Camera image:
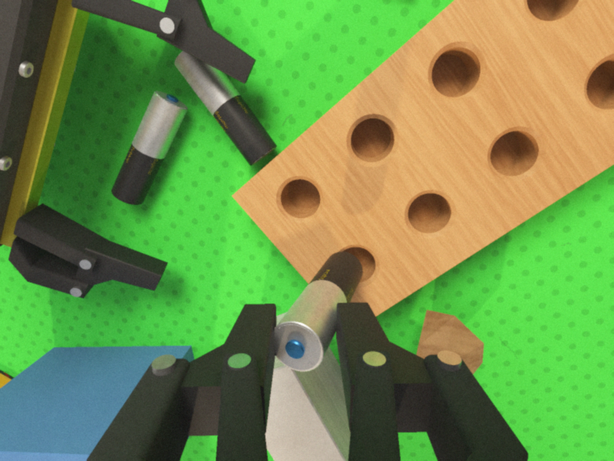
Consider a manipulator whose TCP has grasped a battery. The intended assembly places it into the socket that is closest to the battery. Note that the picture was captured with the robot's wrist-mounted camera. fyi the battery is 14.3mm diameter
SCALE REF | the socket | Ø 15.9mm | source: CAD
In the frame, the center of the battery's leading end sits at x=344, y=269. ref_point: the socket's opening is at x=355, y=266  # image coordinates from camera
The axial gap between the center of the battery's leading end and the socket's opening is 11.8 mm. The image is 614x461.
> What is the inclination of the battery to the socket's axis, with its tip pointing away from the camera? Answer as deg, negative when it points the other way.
-1
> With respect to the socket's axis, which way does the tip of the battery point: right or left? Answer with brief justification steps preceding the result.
Tip at x=344, y=269
50 mm back along its center line: x=295, y=347
If it were straight, that would be at x=335, y=352
The difference has a component of 40.3 px left
At about 4.05 px/mm, that's 40.3 / 4.05 = 10.0 mm
Its rear end leans asin(10.0 / 50) = 12° that way, so its tip points right
So: right
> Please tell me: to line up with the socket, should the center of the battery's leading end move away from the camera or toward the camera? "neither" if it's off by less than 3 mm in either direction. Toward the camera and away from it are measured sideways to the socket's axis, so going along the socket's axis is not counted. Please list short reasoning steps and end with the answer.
Tip at x=344, y=269, socket at x=355, y=266
Gap along the axis ≈ 11.8 mm
Pushed straight in, it lands at x=345, y=257
Its miss has a component of 8.5 px toward the camera
Scale that way ≈ 2.29 px/mm
Offset = 8.5 / 2.29 = 3.7 mm
So: away
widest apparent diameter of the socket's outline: 39 px
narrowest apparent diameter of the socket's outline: 36 px
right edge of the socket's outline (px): x=375, y=268
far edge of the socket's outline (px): x=354, y=284
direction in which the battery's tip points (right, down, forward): [0.33, -0.28, 0.90]
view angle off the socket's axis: 23°
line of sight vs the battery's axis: 27°
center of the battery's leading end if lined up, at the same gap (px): x=355, y=279
